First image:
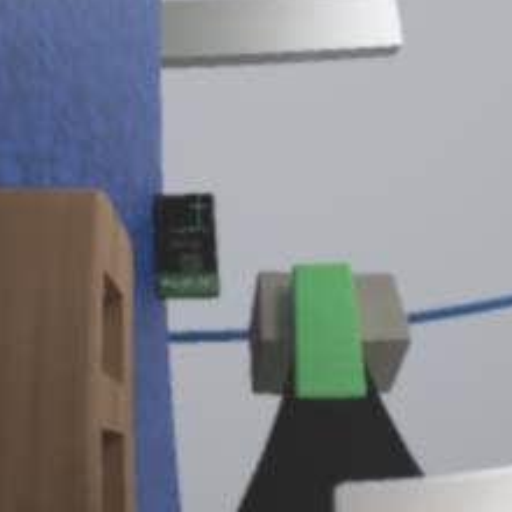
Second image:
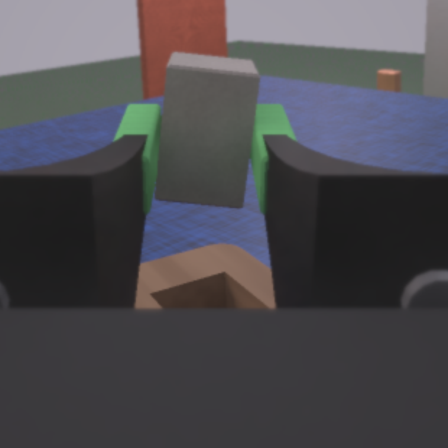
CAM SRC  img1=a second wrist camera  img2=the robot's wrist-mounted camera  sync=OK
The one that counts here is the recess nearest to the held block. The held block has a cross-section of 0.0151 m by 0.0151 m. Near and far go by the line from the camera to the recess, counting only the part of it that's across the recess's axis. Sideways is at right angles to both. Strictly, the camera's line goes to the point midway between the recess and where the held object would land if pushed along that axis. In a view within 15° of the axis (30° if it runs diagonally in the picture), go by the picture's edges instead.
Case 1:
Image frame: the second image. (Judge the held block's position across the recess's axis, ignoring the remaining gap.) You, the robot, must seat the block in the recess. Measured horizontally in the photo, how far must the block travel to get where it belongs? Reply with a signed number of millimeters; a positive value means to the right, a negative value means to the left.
+1 mm
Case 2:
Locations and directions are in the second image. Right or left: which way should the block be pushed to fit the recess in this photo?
It should be pushed to the right.
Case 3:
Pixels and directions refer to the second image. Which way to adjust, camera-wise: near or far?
Far.
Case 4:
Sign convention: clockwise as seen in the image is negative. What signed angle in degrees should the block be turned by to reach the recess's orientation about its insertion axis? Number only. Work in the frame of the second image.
28
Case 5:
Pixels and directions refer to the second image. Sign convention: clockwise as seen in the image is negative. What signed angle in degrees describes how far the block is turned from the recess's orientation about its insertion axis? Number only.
-28
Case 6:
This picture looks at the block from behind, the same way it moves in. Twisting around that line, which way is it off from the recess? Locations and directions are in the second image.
Clockwise.
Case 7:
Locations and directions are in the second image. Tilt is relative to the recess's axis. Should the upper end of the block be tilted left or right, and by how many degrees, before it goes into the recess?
Left, 9 degrees
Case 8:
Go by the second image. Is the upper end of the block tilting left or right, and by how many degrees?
Right, 9 degrees
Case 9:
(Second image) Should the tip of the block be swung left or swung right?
It should be swung right.
